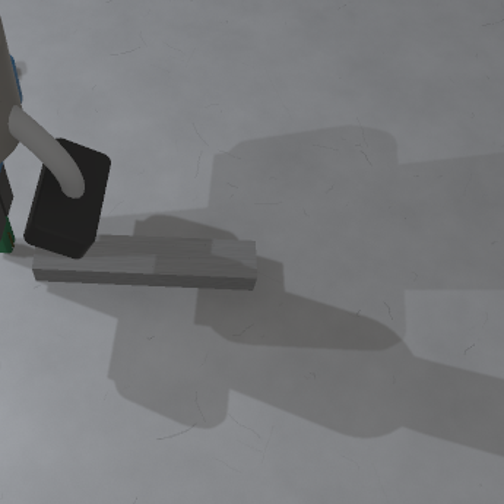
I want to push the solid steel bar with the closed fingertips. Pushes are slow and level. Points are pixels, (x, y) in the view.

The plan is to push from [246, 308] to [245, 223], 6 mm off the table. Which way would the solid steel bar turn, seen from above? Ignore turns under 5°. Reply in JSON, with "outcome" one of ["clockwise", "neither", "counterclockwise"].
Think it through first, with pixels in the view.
In the view, it goes mostly up.
The center of mass is at [144, 261].
The push's line passes right of the center of mass.
Pushing up, right of the center of mass, turns it counterclockwise.
Answer: {"outcome": "counterclockwise"}
